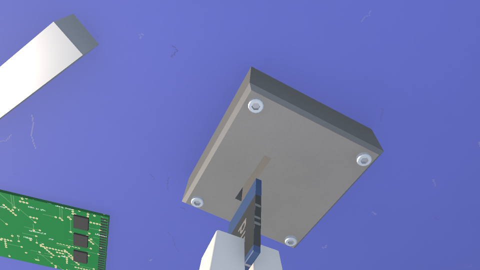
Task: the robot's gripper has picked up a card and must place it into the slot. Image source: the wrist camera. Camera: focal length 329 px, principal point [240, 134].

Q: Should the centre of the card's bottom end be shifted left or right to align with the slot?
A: Right
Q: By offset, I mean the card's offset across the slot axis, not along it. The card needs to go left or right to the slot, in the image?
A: Right
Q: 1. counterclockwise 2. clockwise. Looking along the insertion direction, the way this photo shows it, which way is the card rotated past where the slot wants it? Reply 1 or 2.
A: 1
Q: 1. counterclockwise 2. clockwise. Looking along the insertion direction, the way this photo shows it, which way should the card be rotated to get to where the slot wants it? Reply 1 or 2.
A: 2
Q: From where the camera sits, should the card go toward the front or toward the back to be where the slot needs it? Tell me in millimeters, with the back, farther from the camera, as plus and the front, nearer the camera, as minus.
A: -1 mm
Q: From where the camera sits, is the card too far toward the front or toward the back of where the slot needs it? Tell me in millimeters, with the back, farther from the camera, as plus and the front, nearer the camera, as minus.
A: +1 mm
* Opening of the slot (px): [252, 179]
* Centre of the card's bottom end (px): [244, 202]
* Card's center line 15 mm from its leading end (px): [242, 233]
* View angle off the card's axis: 40°
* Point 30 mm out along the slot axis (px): [249, 238]
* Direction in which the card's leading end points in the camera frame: [0.07, -0.48, 0.88]
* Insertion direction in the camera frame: [0.06, -0.51, 0.86]
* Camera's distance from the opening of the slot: 13.1 cm
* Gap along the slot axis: 13 mm
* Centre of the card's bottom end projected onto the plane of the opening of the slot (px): [246, 180]
